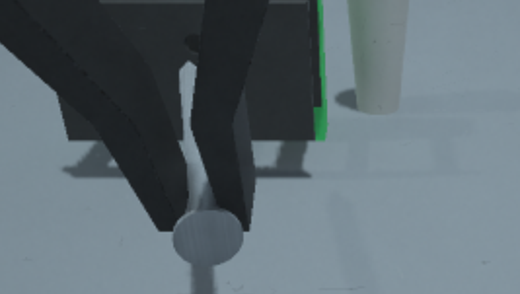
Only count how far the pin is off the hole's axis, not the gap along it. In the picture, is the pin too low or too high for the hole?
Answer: It's too low in the picture.

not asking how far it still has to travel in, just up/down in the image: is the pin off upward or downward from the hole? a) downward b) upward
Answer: a

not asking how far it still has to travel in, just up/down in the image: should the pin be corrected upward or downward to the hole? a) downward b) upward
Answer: b

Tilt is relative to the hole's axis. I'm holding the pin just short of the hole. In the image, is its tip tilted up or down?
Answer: Up

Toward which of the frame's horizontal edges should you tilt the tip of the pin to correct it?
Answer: Toward the bottom edge

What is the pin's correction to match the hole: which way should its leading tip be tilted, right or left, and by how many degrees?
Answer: Right, 15 degrees
